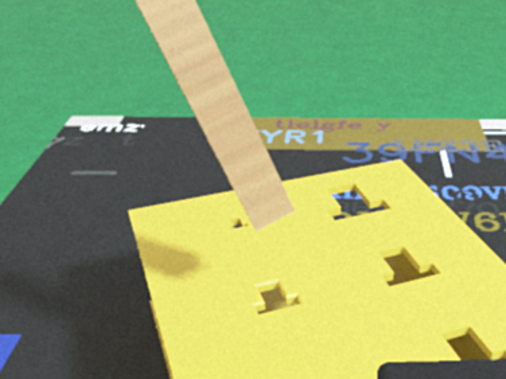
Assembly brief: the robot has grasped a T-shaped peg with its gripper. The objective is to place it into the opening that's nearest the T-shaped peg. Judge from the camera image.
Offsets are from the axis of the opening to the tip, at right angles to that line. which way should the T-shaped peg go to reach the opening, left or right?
left

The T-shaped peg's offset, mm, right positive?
1.2 mm

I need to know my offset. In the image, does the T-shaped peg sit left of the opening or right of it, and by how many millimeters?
Right of it, 1.2 mm

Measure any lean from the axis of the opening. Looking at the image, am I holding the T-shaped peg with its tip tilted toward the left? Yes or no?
No

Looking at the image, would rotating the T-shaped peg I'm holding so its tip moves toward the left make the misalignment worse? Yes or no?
No

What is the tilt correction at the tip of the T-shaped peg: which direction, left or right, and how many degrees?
Left, 21°

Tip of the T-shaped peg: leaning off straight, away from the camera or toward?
Toward

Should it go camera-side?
No.
